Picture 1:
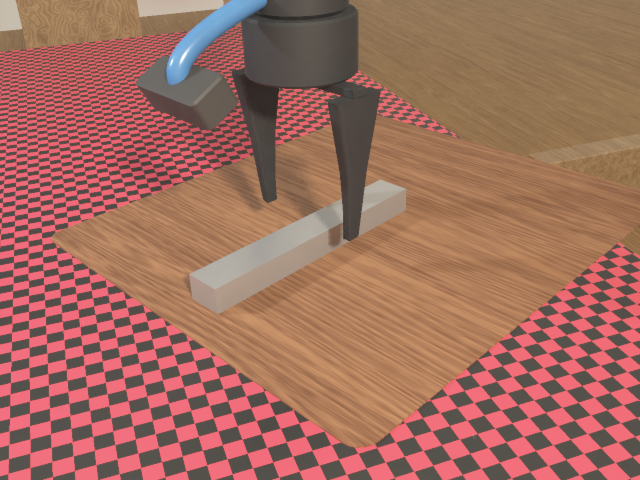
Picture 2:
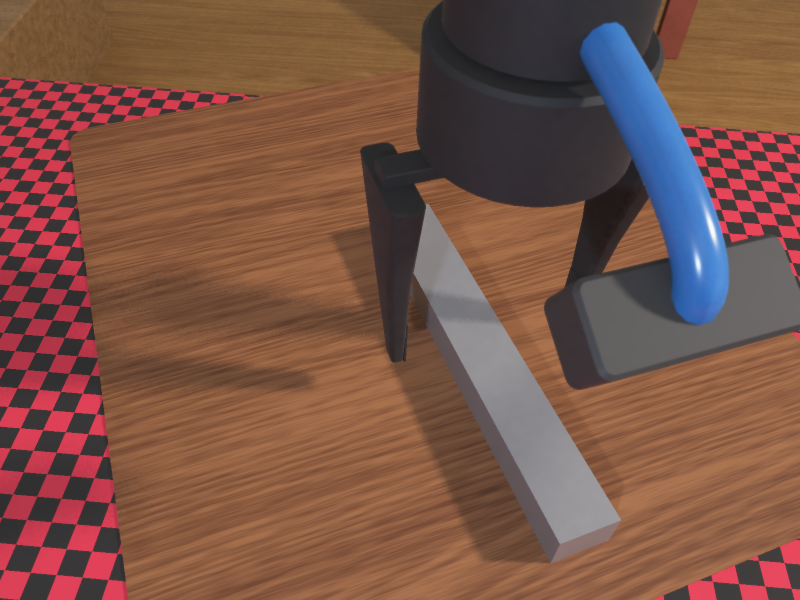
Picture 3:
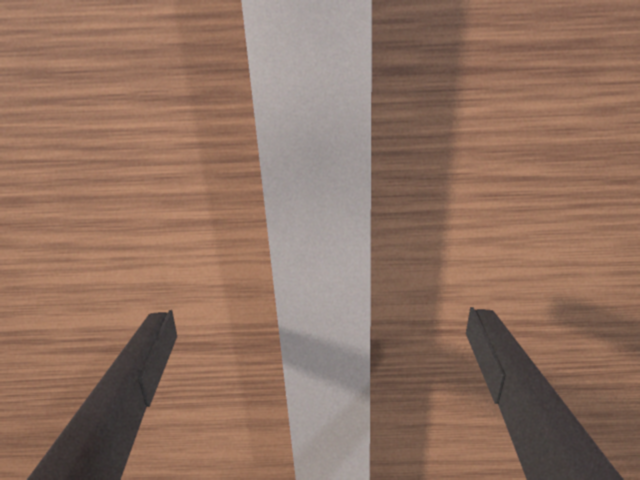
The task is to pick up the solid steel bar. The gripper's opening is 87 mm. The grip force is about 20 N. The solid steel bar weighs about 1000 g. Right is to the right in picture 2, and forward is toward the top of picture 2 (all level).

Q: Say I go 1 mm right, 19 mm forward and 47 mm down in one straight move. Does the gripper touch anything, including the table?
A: Yes.
